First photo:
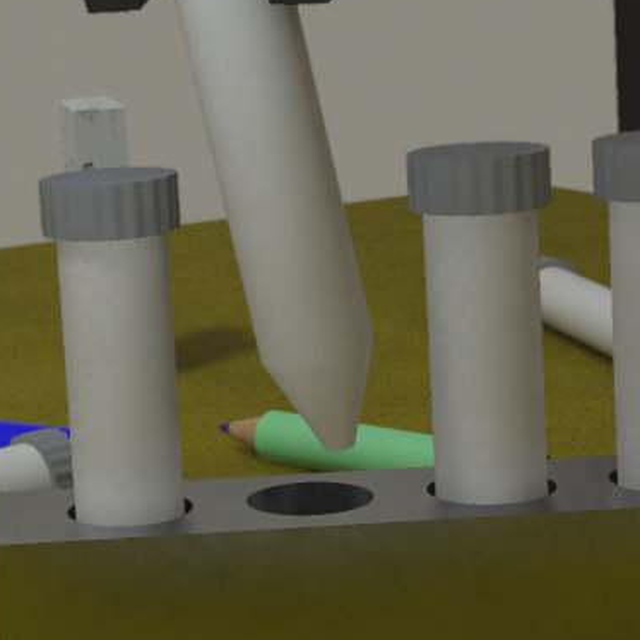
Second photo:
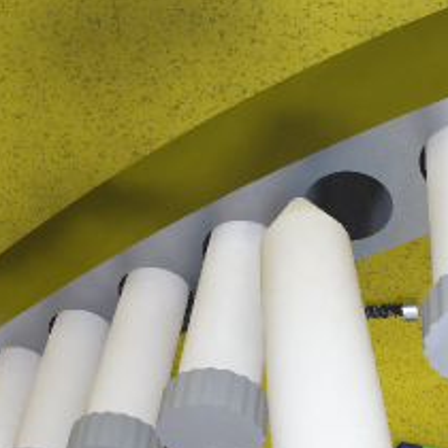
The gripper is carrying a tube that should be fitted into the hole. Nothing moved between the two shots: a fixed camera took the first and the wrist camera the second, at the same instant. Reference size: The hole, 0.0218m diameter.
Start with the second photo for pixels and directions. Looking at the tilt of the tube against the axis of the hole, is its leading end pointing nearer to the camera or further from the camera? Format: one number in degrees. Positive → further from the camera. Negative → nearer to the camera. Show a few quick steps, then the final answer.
If it were straight, the tube would be seen about 38° from end-on
It's seen about 33° from end-on
Its rear end leans 38 - 33 = 5° nearer to the camera, so its leading end points further from the camera
=> 5
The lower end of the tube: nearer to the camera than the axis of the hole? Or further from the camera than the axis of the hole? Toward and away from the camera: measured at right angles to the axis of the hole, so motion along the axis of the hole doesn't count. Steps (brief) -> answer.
The second photo: leading end at (299, 206), hole at (348, 207)
The first photo: leading end at (340, 447), hole at (309, 498)
Let g be the gap along the axis, d the offset away from the second photo's camera, and s the offset to the right in the second photo
s ≈ -11.2 mm
In the second photo it looks 0.3 mm out along the axis: 0.61 g + 0.79 d + 0.04 s = 0.3
In the first photo it looks 8.1 mm out along the axis: 0.96 g + 0.23 d + 0.13 s = 8.1
Solving: g = 11.9 mm, d = -8.3 mm
=> nearer
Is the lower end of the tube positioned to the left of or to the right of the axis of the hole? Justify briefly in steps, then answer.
Leading end at (299, 206), hole at (348, 207)
Gap along the axis ≈ 11.9 mm
Pushed straight in, it lands at (303, 176)
Its miss has a component of 47.3 px to the left
Scale that way ≈ 4.21 px/mm
Offset = 47.3 / 4.21 = 11.2 mm
=> left
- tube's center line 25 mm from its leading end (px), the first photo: (306, 303)
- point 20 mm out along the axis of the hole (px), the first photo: (303, 384)
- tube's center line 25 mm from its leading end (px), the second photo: (307, 273)
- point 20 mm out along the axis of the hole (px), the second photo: (344, 260)
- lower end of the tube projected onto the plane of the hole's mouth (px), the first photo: (344, 517)
